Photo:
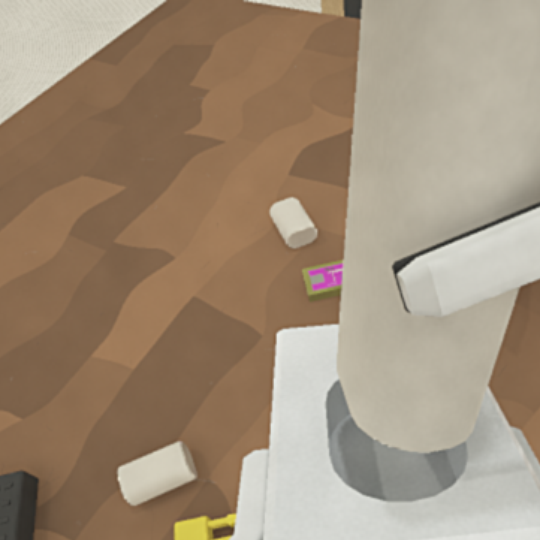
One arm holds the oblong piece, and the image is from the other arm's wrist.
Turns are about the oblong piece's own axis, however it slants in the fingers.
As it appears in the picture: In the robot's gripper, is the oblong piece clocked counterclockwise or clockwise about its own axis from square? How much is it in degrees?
7° counterclockwise

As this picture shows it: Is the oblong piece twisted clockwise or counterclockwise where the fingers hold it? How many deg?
7° counterclockwise
